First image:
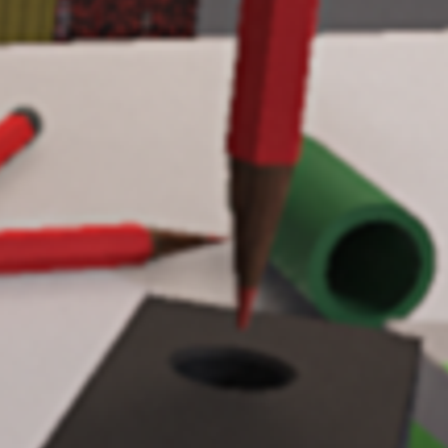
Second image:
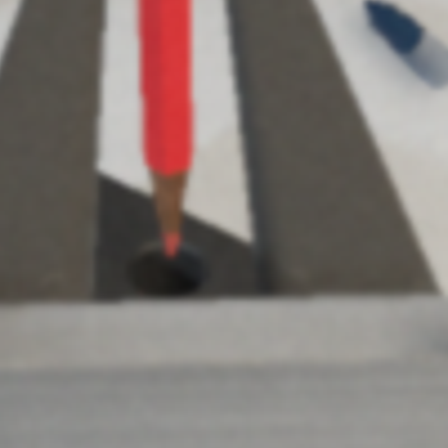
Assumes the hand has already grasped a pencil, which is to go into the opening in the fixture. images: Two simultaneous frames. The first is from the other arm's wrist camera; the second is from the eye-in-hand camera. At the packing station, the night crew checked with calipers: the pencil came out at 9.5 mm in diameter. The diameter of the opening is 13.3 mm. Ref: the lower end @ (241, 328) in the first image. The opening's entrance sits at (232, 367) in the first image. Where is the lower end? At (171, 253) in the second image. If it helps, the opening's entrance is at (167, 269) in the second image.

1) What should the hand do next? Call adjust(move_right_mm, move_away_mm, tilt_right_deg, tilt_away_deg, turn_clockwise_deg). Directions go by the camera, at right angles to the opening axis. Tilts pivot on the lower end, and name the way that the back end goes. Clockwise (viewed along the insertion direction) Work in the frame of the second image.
adjust(-0.7, 1.0, 0, 0, 0)
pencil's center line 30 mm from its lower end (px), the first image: (271, 74)
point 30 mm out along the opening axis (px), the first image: (262, 116)
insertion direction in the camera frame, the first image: [-0.09, 0.96, 0.26]
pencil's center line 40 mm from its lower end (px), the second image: (166, 60)
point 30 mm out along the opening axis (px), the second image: (163, 130)
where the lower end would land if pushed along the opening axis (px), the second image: (171, 272)
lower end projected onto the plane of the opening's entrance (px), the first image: (236, 365)
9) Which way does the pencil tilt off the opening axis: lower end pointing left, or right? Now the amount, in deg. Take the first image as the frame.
0 deg
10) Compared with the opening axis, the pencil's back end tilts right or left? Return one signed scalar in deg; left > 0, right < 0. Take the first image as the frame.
0
